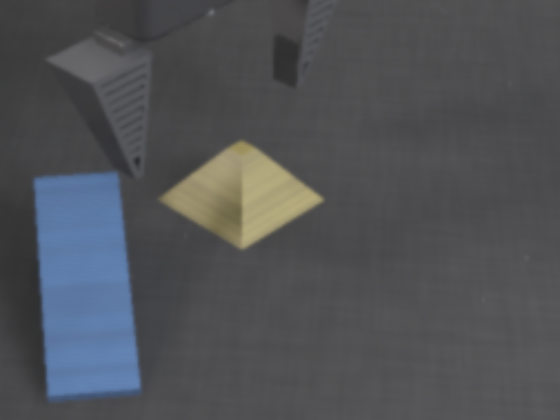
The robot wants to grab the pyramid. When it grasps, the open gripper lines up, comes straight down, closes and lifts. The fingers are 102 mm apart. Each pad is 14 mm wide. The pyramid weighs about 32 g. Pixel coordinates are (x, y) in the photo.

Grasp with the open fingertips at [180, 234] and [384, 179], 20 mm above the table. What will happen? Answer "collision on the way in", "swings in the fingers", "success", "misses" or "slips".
misses
